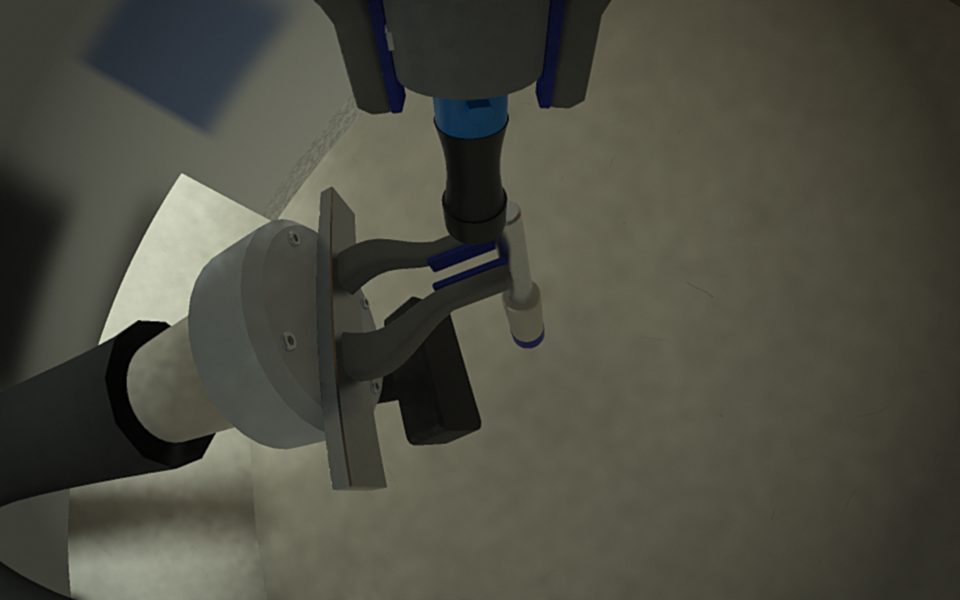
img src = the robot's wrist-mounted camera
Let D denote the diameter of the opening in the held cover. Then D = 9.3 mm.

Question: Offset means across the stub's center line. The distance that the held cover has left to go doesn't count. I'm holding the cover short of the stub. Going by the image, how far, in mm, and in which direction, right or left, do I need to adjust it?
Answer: 7.2 mm, right

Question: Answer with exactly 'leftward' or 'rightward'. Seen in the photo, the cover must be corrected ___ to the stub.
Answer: rightward

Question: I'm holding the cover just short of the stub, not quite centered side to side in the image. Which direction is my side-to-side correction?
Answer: Rightward.

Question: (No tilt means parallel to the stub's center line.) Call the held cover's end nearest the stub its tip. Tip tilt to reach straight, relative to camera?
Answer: 4° toward the camera.

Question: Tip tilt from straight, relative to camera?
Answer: 4° away from the camera.

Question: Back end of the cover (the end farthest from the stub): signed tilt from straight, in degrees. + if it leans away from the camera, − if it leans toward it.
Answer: -4°

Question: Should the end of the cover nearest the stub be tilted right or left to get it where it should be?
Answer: right

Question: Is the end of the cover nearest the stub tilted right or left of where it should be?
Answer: left

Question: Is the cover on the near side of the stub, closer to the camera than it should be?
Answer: Yes

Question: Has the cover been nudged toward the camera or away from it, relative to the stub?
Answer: Toward it

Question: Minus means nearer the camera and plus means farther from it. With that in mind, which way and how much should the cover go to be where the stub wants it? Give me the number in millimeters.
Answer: +2.0 mm
